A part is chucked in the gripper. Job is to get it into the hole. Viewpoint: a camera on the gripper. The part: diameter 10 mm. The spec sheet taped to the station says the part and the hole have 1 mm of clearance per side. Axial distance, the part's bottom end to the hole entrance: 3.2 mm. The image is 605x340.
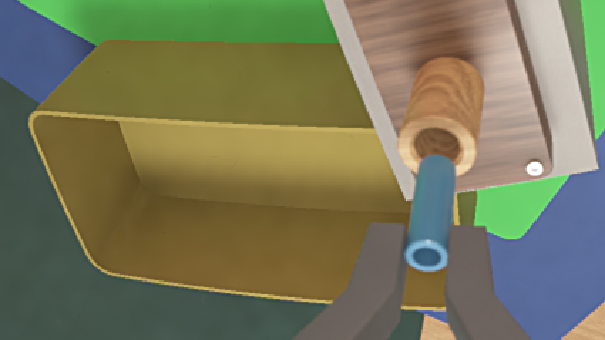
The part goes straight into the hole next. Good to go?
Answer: Not yet. Tilt the part's tail end 3° to the left, pivoting on its leading end. Shift the part 1.1 mm to the left and 4.1 mm toward the viewer. Then guide it straight in.
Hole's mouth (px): (436, 149)
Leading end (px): (436, 170)
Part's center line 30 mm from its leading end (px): (427, 255)
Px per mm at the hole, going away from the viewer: 3.1
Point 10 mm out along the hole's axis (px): (431, 174)
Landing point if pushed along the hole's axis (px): (438, 162)
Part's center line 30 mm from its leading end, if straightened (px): (420, 254)
